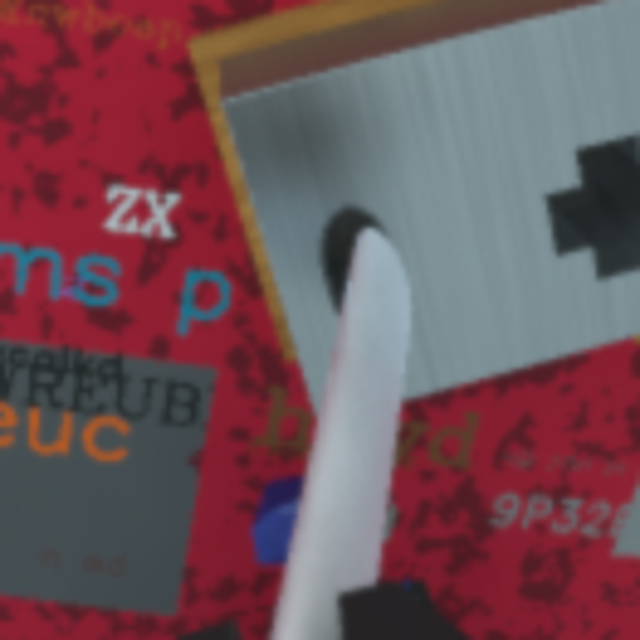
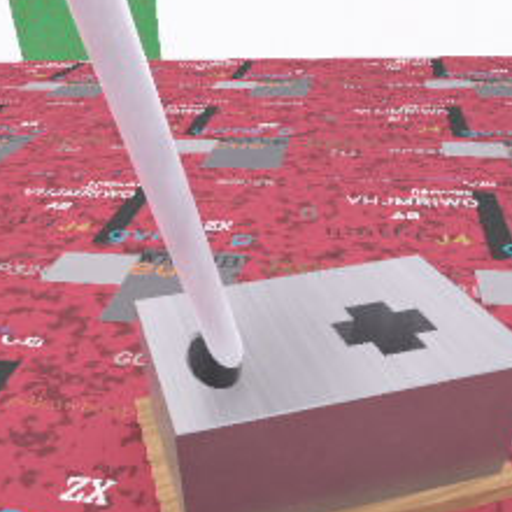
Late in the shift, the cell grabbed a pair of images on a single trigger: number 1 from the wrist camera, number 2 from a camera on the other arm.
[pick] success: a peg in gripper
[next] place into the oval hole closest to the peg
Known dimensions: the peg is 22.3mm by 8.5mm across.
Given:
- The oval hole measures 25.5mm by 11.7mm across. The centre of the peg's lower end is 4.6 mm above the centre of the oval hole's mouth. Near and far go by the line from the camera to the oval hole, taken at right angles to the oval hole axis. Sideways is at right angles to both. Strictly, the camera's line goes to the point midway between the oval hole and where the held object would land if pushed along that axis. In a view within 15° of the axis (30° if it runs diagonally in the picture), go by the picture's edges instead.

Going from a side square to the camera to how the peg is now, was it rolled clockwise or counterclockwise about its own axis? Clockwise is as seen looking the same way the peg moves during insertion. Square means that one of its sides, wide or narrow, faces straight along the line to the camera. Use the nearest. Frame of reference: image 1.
Counterclockwise
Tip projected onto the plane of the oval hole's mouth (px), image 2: x=223, y=355
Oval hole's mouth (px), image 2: x=211, y=357
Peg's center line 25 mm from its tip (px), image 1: x=369, y=369
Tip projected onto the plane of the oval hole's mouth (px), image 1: x=379, y=272
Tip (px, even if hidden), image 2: x=222, y=340
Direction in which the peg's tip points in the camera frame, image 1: [0.16, -0.59, 0.79]
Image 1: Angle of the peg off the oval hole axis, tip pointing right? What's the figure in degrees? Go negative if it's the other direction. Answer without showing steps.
15.9
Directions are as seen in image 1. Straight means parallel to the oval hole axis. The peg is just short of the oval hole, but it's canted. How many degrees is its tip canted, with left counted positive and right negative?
-15.9°
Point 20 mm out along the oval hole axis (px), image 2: x=206, y=284
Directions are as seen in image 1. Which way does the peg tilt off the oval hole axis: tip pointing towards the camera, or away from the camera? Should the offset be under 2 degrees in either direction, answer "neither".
Towards
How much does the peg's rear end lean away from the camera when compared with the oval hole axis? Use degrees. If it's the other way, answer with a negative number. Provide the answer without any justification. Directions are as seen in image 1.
5.8
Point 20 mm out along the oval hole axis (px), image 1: x=379, y=323
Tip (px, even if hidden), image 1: x=383, y=282
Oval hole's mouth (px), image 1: x=363, y=277
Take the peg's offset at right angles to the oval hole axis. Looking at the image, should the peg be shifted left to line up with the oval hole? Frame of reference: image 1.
Yes
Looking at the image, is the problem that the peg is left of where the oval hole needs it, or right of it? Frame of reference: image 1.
It's right of it.
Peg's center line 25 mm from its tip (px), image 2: x=191, y=256
